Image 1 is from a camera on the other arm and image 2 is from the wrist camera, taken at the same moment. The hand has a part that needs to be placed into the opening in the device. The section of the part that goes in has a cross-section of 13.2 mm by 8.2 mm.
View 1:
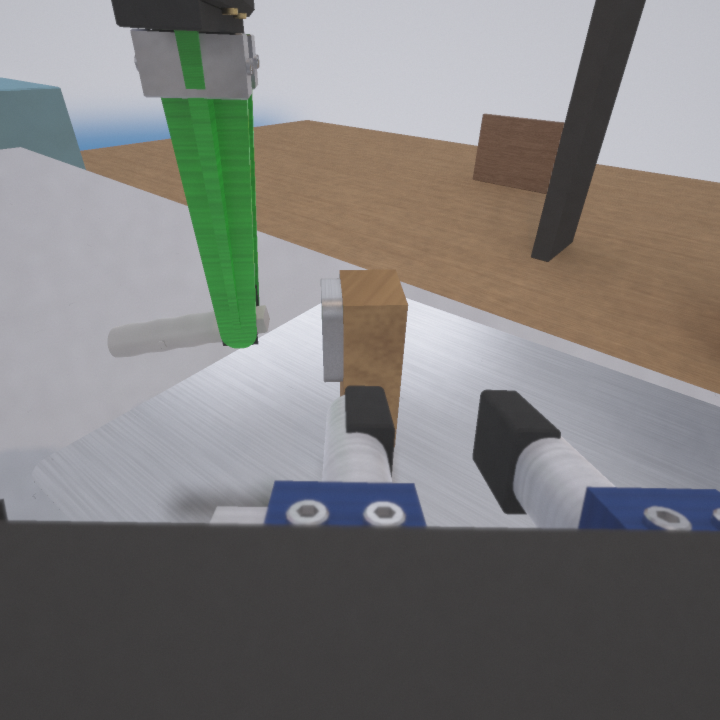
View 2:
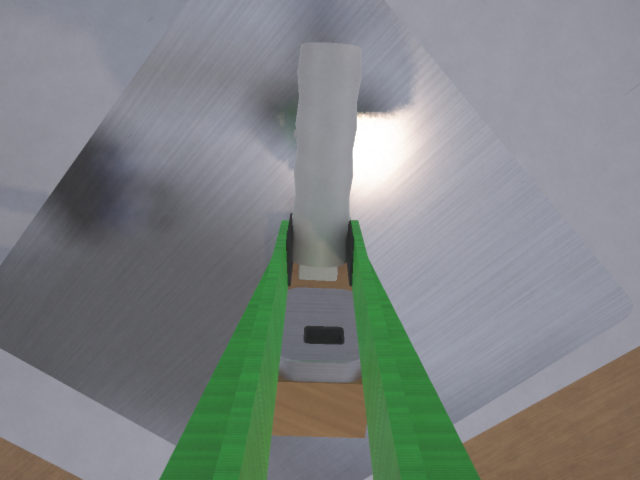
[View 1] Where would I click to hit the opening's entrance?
(321, 313)
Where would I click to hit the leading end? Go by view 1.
(266, 318)
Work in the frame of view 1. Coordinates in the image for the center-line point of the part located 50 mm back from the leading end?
(164, 334)
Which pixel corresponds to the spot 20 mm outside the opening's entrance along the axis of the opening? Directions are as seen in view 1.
(280, 314)
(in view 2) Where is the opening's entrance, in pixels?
(323, 334)
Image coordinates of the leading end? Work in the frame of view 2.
(317, 275)
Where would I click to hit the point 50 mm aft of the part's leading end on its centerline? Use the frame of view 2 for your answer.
(326, 128)
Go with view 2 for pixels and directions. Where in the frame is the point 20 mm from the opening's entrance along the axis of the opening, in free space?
(326, 291)
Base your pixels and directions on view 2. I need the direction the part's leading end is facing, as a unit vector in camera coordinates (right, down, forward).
[-0.06, 0.95, 0.30]
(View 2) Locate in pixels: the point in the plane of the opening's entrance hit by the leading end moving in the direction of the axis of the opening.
(314, 334)
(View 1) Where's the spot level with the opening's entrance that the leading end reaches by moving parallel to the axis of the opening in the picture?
(321, 317)
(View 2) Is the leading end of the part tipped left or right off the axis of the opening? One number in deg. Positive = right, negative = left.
-0.6
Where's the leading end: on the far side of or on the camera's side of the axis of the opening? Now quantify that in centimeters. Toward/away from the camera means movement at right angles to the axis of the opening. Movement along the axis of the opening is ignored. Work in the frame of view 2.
0.0 cm
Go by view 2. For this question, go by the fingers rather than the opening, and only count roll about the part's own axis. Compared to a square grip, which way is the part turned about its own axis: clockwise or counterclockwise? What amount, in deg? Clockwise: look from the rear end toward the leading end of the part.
counterclockwise, 0.5 degrees
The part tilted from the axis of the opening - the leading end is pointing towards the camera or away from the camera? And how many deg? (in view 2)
towards, 9.3 degrees
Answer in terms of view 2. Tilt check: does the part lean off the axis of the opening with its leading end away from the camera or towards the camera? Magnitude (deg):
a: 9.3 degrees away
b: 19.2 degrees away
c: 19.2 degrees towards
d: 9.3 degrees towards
d
